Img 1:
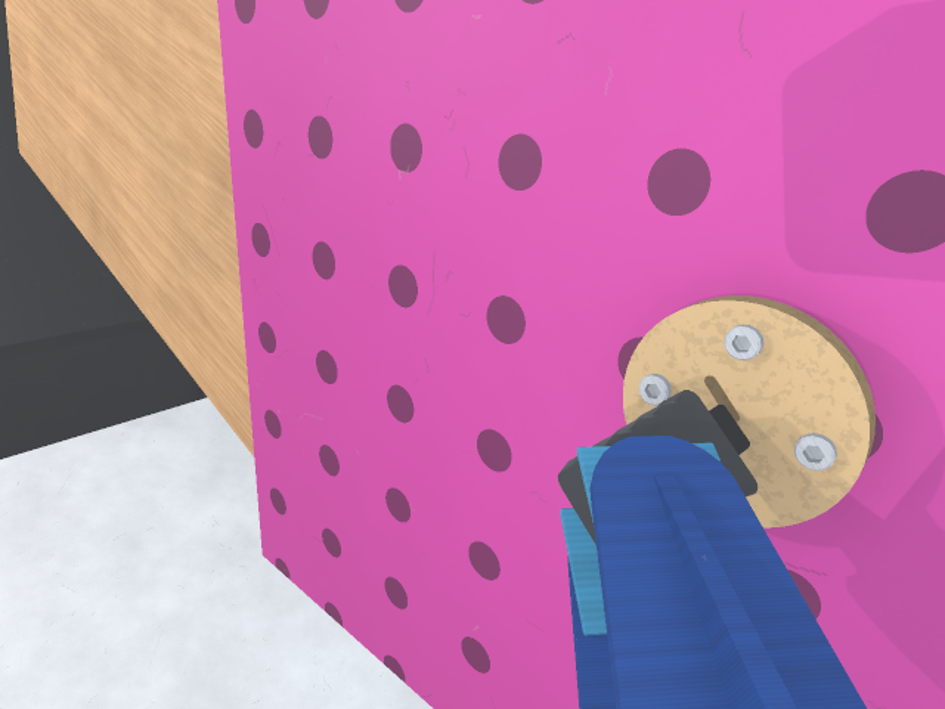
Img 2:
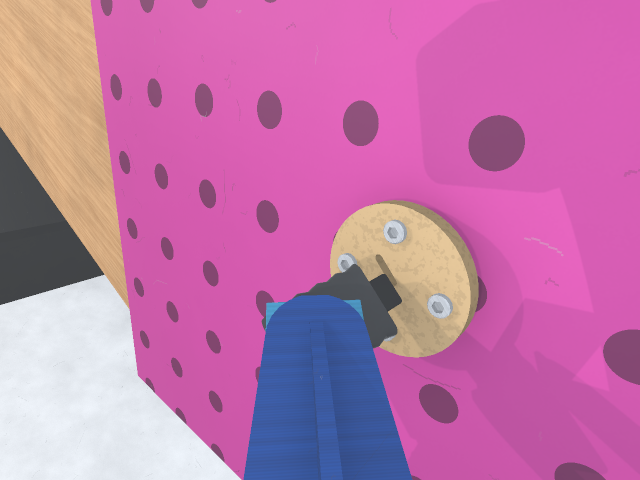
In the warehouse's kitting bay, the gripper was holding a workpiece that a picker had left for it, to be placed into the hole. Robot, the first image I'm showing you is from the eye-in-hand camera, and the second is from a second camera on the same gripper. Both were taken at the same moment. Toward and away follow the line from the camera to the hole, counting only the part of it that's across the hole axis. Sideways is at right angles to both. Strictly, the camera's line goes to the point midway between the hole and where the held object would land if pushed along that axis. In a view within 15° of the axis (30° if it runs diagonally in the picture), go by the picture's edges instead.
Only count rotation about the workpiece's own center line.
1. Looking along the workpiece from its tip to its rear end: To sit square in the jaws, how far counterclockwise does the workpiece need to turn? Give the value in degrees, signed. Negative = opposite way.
-25.8
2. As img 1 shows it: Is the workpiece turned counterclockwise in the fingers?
no
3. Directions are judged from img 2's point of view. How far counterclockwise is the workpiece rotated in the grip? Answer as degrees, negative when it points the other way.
-25.8
